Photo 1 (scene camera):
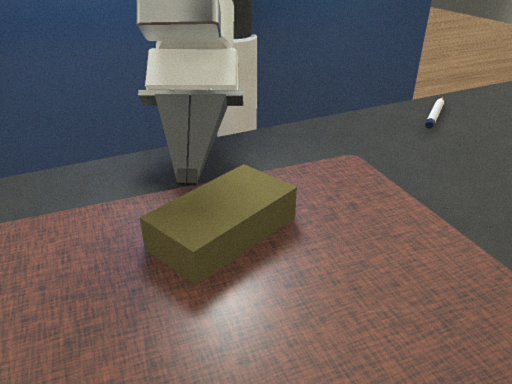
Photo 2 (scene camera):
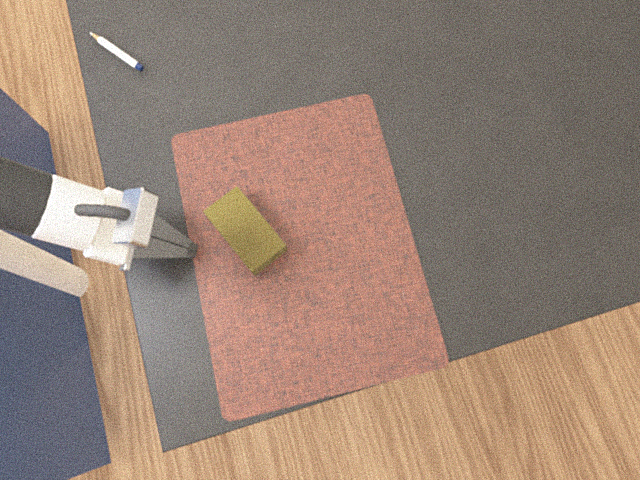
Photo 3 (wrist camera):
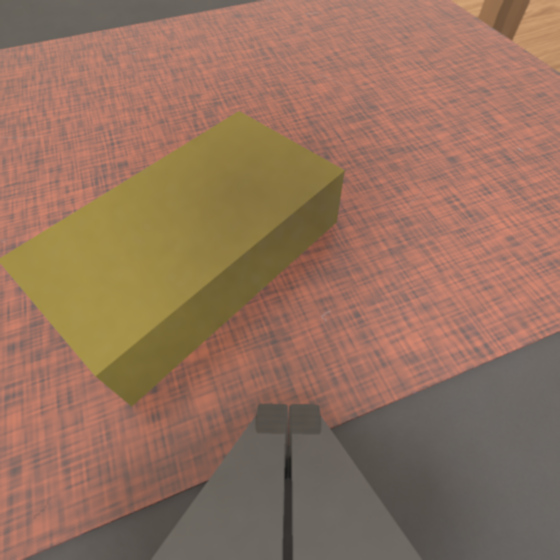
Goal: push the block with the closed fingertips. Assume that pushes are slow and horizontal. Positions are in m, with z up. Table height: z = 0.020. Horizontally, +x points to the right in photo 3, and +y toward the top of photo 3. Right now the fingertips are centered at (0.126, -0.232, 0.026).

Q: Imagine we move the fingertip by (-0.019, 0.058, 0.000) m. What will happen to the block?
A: It slides, and turns counterclockwise by about 10° (seen from above).

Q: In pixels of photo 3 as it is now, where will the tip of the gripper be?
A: (236, 255)

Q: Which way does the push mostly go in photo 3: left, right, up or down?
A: up

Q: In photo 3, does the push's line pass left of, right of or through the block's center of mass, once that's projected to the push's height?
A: Right of it

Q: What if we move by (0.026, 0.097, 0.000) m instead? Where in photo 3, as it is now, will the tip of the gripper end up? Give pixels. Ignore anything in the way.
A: (346, 183)
